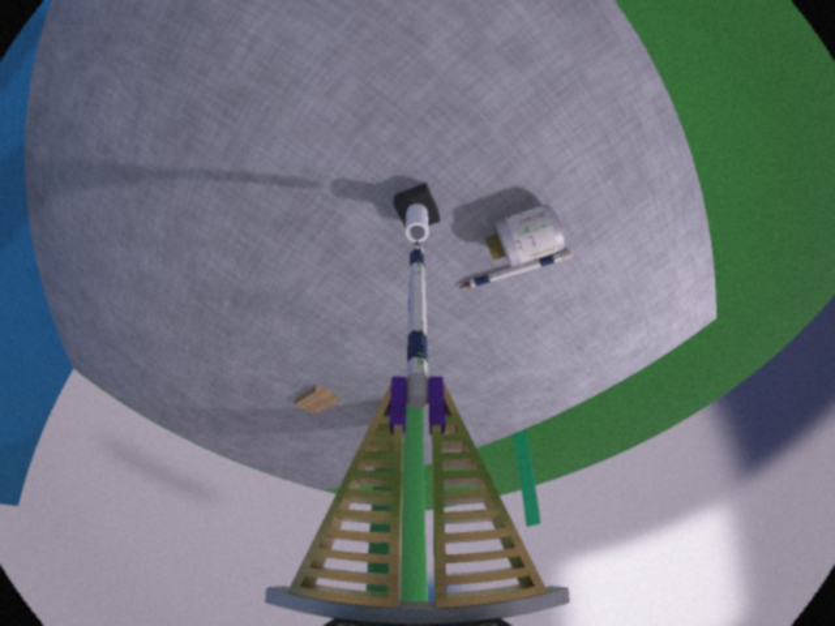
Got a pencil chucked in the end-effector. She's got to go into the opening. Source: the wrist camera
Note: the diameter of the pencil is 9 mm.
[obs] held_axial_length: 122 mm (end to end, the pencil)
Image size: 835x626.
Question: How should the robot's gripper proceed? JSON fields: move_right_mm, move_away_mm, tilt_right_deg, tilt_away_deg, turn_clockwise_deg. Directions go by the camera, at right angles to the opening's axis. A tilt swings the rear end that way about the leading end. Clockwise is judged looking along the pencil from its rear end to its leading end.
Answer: {"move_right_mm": 0.0, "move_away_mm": -0.7, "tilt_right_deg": 0, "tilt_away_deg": 0, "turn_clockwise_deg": 0}
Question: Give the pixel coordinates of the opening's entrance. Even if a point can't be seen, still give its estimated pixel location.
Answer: (416, 232)
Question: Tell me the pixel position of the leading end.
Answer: (416, 240)
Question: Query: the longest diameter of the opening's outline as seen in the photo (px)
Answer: 17 px
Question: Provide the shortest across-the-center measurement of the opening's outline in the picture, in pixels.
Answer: 15 px
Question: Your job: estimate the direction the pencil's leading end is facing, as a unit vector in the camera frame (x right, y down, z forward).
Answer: [0.00, -0.69, 0.72]
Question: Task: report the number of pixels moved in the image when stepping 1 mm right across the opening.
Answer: 1.4
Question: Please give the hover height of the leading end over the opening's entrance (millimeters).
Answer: 10.0 mm
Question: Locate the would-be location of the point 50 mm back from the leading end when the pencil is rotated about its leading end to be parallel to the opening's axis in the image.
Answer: (416, 286)
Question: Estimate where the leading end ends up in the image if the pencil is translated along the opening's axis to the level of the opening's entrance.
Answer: (416, 233)
